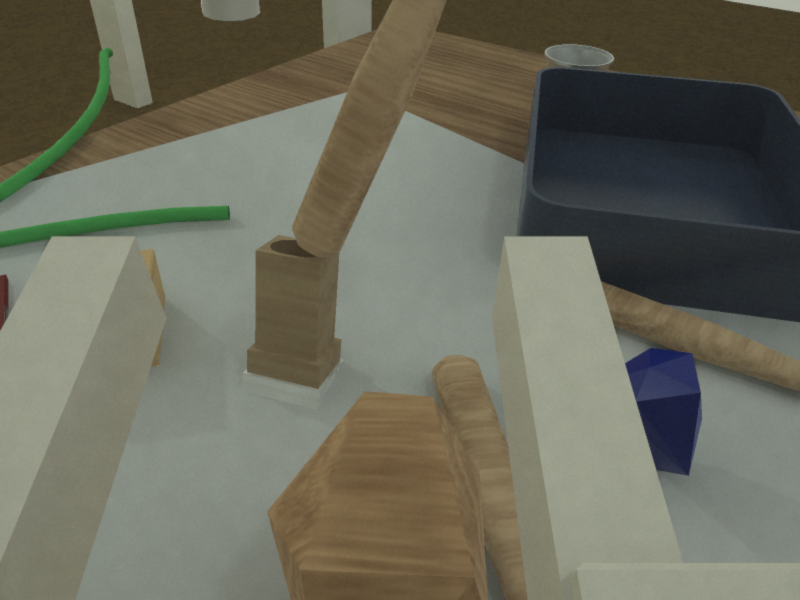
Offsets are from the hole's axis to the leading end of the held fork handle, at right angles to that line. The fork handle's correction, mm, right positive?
-4.3 mm
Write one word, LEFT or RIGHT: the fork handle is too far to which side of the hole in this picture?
RIGHT
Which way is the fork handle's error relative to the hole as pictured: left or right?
Right
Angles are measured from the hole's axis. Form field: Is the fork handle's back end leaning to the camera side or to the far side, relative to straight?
The back end leans 8° to the camera side.
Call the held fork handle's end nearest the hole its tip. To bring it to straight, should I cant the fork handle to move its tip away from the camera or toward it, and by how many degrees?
Tip toward the camera, 8°
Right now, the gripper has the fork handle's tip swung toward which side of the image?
Left
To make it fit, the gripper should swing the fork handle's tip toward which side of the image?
Right
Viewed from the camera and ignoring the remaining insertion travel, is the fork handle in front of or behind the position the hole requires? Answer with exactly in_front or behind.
in_front
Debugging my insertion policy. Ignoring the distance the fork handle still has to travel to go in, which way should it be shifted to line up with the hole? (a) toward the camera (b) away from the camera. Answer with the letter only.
b
